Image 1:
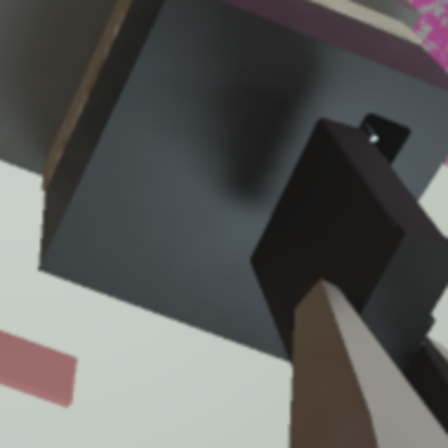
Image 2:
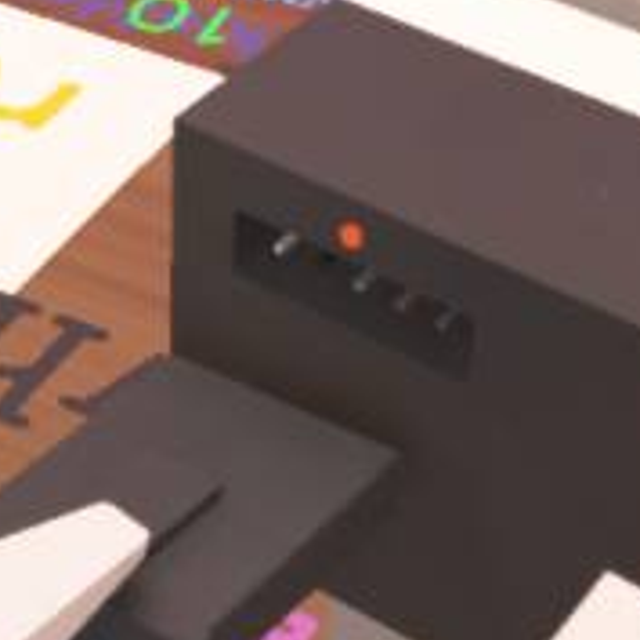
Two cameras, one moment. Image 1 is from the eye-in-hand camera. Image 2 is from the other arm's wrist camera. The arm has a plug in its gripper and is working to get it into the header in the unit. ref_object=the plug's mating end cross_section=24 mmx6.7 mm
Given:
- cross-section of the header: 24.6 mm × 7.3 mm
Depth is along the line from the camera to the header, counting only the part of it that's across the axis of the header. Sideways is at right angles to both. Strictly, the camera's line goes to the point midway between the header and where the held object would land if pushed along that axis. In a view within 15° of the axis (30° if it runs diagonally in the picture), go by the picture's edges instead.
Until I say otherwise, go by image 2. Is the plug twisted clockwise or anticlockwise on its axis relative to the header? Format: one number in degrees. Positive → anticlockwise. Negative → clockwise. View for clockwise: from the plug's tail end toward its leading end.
+4
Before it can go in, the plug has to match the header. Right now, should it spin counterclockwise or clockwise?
clockwise
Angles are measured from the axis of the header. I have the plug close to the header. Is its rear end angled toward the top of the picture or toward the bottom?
Top
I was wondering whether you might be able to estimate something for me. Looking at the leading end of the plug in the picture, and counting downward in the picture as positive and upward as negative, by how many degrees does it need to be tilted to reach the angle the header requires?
-2°
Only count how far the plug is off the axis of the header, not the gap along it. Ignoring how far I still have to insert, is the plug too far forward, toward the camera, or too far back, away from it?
It's too far back.
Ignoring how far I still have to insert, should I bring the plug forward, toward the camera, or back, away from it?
I should bring it forward.
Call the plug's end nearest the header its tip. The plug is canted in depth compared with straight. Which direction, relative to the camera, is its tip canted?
Away from the camera
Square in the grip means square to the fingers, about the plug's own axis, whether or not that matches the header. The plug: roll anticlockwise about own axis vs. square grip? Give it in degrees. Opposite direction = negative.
+14
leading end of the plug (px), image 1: [304, 197]
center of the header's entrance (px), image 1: [348, 190]
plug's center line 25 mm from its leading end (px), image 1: [366, 310]
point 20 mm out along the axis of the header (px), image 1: [389, 265]
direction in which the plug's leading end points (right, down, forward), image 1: [0.00, -0.41, 0.91]
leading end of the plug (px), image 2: [282, 431]
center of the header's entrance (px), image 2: [348, 294]
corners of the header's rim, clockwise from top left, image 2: [234, 207], [475, 318], [467, 385], [231, 272]
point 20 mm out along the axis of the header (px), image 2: [209, 418]
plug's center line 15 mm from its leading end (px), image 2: [178, 520]
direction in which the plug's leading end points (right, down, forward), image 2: [0.62, -0.43, 0.66]
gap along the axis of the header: 9.0 mm
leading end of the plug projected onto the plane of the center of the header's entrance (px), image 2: [341, 377]
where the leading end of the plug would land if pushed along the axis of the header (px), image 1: [290, 167]
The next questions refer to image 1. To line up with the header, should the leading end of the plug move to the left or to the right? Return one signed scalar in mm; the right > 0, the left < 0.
+5.8
